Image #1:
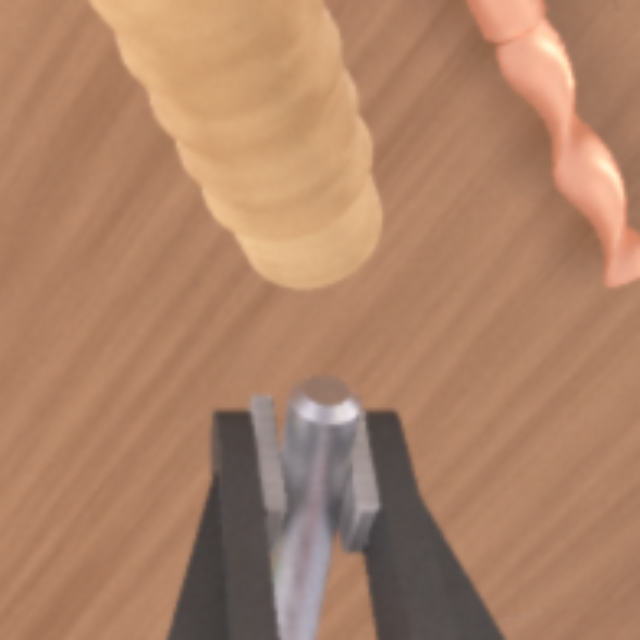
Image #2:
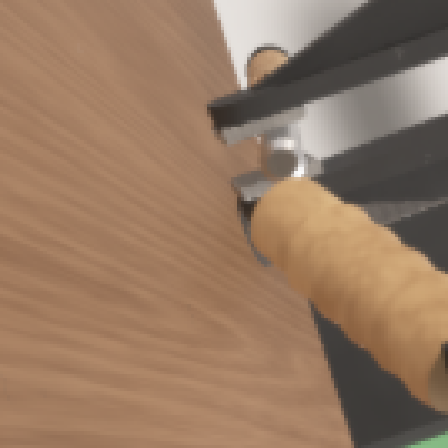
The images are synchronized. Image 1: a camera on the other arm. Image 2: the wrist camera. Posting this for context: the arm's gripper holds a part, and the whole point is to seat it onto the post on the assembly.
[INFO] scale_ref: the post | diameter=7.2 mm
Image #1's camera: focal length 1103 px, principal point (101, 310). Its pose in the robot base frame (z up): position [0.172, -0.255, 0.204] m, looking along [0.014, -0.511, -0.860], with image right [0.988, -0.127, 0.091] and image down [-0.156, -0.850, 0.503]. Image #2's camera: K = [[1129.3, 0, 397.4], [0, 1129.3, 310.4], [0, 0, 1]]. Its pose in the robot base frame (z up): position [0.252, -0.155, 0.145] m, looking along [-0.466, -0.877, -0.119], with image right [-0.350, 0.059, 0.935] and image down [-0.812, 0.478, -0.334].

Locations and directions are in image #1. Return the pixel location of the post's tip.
(326, 390)
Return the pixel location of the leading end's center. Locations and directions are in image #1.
(311, 227)
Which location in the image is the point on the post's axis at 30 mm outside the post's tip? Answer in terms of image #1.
(370, 119)
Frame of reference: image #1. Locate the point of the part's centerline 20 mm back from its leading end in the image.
(256, 100)
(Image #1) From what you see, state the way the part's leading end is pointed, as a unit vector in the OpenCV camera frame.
[0.37, 0.42, 0.83]
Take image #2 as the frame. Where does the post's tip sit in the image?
(282, 163)
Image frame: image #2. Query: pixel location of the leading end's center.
(287, 217)
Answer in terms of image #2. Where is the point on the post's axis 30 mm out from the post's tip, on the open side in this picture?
(289, 213)
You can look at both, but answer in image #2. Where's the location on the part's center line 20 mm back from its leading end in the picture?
(369, 283)
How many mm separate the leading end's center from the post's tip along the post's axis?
19 mm
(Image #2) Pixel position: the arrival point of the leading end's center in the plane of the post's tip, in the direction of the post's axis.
(283, 185)
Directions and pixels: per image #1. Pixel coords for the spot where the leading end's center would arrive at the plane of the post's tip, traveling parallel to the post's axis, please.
(290, 384)
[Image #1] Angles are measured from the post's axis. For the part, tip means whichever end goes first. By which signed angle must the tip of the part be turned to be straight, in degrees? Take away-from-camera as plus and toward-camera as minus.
-30°
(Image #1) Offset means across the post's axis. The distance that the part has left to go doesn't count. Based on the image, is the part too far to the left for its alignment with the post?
Yes
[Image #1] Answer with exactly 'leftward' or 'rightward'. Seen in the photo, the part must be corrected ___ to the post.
rightward
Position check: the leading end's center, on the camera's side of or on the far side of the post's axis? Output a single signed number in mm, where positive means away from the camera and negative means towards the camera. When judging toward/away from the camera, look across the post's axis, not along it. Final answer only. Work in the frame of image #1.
0
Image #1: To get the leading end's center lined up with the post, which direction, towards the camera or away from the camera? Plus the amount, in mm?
0 mm
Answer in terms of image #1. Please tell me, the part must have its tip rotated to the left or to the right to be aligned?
To the left.
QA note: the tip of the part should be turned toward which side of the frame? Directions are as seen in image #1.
Left
